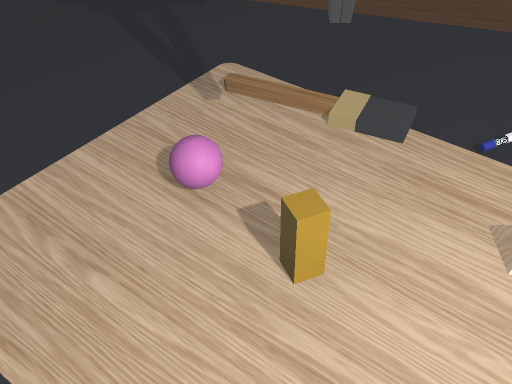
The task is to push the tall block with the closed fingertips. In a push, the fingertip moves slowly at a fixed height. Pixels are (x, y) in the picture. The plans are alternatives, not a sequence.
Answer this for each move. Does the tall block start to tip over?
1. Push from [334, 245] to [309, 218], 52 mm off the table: Yes.
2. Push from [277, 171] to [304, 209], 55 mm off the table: Yes.
